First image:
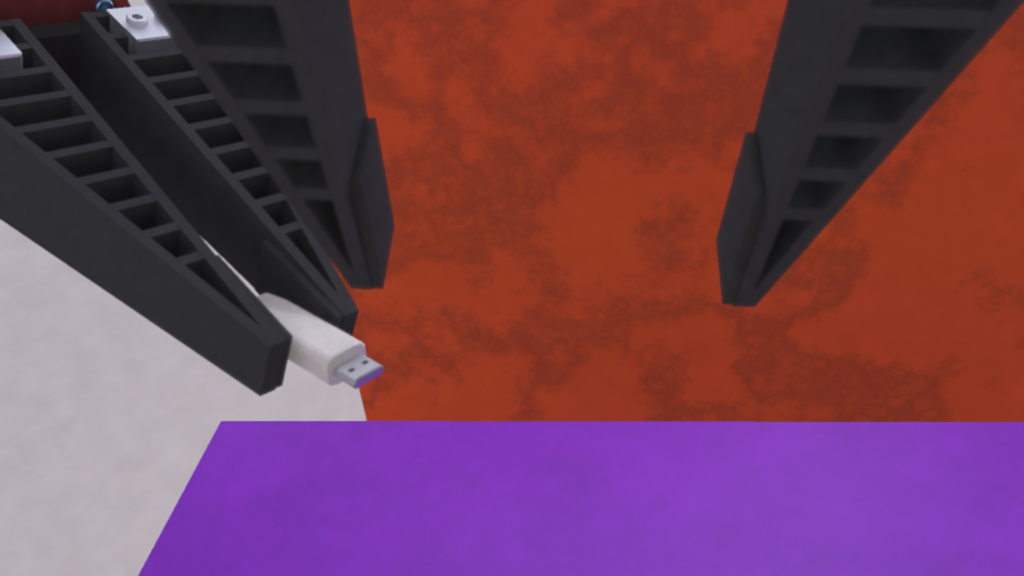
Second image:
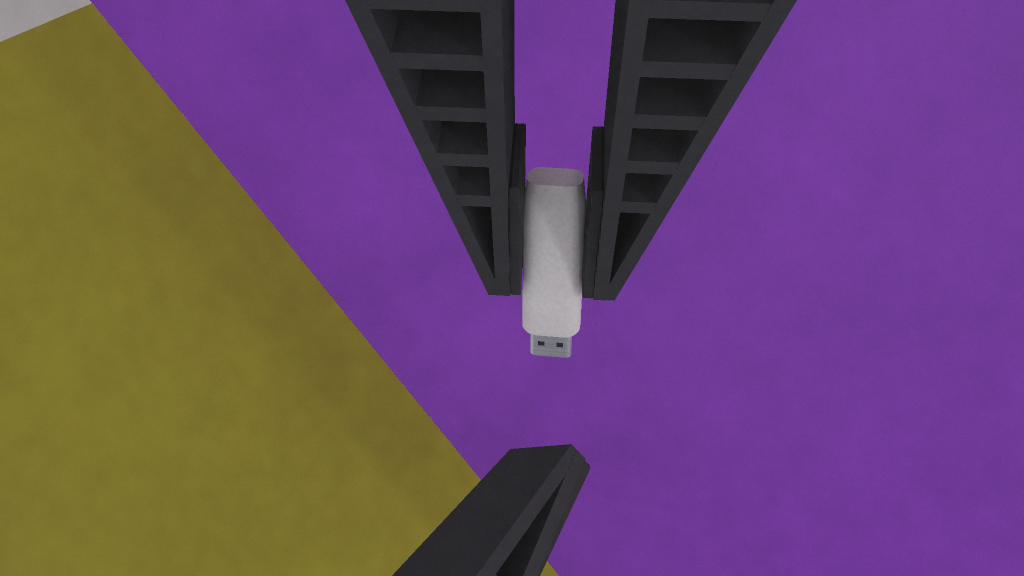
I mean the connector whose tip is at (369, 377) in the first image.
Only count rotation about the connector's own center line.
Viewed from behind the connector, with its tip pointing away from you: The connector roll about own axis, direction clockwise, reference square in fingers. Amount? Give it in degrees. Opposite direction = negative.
5
